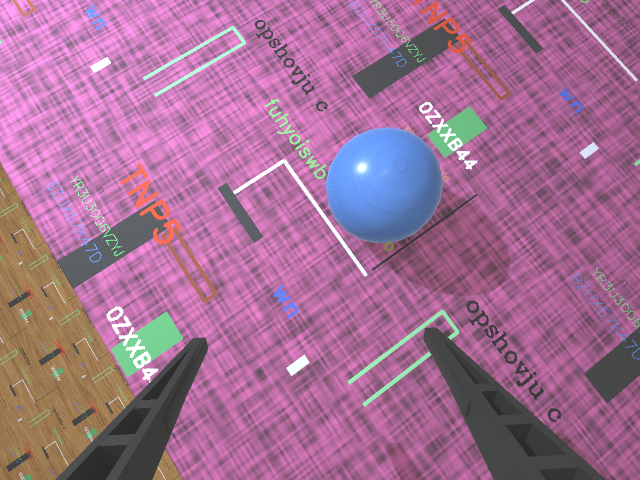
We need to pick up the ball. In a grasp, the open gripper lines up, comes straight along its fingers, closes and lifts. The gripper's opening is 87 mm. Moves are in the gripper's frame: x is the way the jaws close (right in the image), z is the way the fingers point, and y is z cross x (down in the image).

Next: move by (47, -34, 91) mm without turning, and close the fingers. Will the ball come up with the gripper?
Yes.
